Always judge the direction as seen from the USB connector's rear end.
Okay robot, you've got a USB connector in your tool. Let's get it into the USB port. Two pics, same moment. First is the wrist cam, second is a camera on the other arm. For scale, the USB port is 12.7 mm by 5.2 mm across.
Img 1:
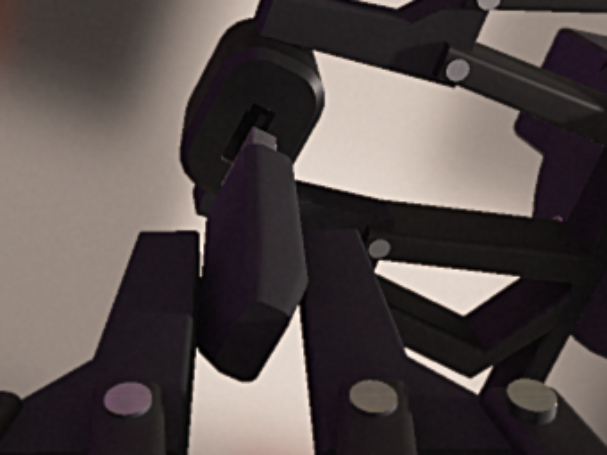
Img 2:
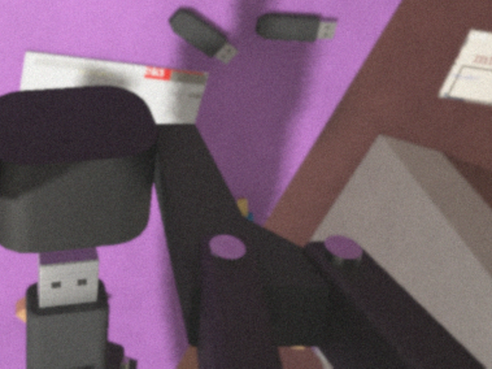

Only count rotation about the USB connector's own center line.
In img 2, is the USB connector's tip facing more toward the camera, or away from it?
toward
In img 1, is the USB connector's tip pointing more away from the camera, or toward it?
away
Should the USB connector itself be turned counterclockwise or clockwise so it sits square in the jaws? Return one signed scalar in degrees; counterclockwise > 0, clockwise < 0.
27
